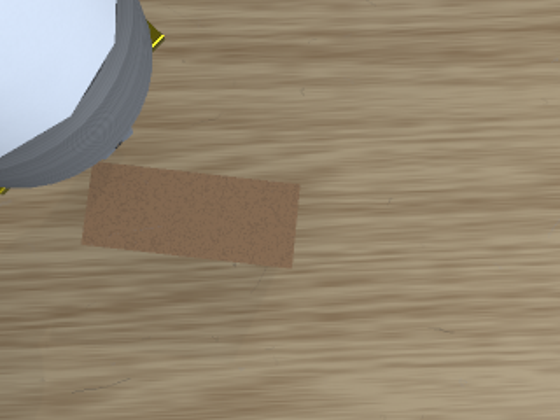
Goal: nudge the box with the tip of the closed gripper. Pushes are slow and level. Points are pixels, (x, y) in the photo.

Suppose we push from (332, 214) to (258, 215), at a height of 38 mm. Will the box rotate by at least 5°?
No.
